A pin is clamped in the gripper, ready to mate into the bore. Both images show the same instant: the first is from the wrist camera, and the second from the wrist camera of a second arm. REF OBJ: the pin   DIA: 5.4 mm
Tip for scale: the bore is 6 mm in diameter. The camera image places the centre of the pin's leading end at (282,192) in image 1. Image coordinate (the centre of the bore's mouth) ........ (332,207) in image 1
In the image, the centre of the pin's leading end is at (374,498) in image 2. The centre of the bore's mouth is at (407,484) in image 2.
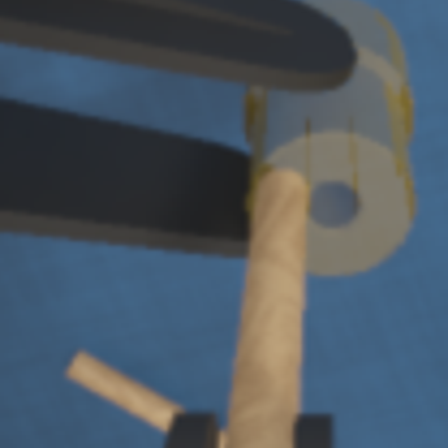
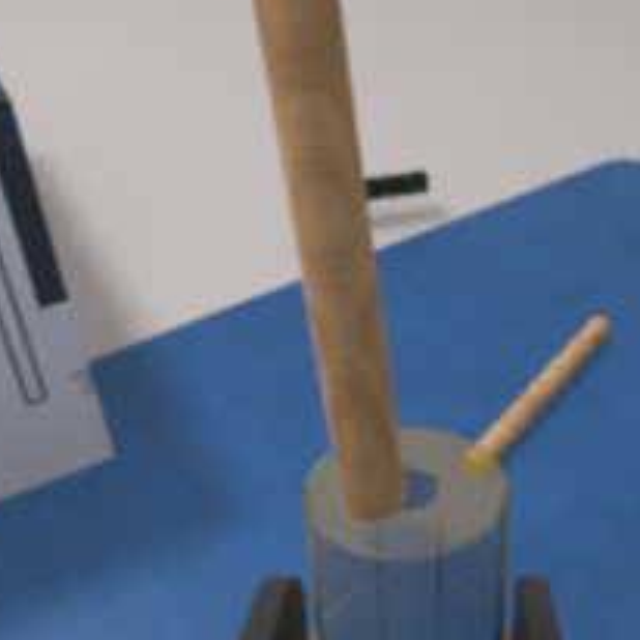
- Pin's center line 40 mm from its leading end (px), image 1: (264,410)
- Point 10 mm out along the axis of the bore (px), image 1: (334,257)
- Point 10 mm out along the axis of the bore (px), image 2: (404,392)
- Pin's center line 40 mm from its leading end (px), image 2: (298,12)
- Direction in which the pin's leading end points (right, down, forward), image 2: [0.08, 0.87, 0.49]
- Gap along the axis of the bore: 4 mm
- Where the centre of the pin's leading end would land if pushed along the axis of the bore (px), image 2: (375,532)
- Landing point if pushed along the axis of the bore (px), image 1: (282,175)
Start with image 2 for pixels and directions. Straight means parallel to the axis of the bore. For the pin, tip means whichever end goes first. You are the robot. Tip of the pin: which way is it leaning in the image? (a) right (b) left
a
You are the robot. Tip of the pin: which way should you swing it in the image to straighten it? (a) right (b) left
b
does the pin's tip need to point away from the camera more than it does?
no
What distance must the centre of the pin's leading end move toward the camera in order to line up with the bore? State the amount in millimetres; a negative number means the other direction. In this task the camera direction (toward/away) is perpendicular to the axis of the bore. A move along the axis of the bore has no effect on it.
-6
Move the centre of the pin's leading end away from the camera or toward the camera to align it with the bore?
Away
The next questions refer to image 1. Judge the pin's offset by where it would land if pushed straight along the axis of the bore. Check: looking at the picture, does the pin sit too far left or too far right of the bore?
Too far left
